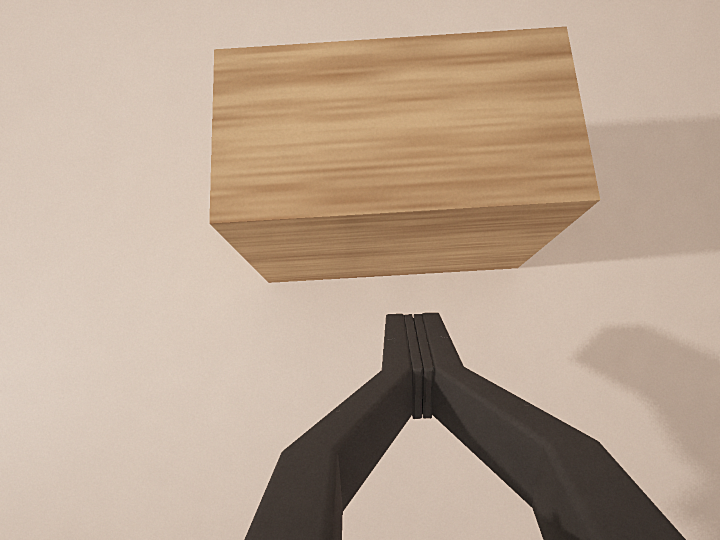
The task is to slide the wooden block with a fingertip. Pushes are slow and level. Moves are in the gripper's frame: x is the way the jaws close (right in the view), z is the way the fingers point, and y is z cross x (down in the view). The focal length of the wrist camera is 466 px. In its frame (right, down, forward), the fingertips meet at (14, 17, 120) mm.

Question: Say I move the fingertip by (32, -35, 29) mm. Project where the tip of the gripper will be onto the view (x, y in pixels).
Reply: (517, 170)

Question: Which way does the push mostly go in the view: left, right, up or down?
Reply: up

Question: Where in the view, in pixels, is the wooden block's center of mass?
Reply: (391, 177)

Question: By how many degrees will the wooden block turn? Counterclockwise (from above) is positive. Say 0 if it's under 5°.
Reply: 23

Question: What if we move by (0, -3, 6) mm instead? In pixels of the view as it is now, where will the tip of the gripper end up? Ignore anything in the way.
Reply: (410, 314)

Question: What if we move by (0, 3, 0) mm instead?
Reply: (412, 345)

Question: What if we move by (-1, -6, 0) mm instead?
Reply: (407, 318)

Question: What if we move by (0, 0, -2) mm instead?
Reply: (413, 341)

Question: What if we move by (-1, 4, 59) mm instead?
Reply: (394, 258)

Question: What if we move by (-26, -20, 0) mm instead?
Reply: (306, 271)

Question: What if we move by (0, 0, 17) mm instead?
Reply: (406, 303)
